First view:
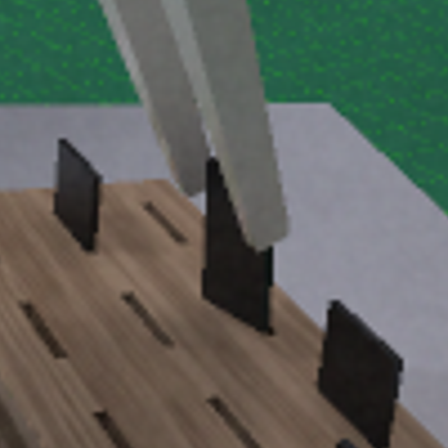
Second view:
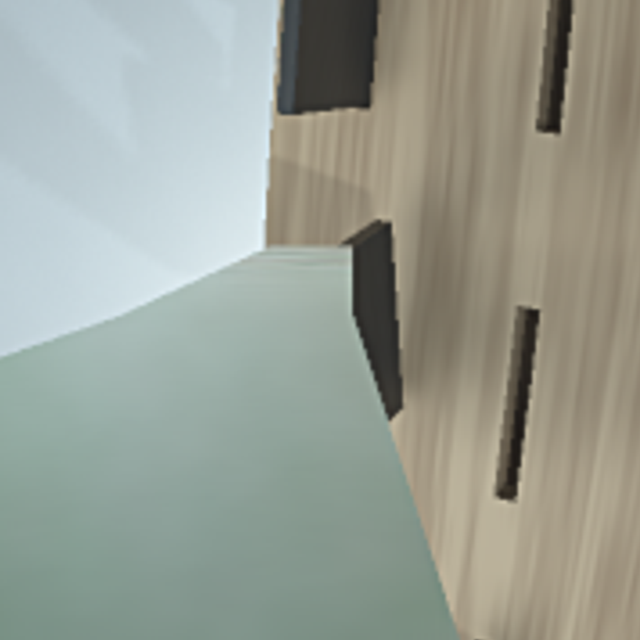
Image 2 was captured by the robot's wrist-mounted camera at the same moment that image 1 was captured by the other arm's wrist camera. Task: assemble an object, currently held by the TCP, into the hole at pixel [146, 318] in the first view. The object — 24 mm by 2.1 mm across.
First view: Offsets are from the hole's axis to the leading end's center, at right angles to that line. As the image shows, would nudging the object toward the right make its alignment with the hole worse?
Yes
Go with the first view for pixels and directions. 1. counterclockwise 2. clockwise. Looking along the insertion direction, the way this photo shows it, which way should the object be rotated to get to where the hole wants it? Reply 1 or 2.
2
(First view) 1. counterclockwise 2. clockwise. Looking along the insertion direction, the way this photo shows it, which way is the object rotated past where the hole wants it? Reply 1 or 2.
1
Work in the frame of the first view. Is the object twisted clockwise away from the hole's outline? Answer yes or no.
No
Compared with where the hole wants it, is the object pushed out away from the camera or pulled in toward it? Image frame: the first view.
Pulled in
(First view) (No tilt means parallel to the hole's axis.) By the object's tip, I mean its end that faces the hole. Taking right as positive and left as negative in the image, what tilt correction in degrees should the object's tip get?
-4°
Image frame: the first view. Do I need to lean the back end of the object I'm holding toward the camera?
Yes.
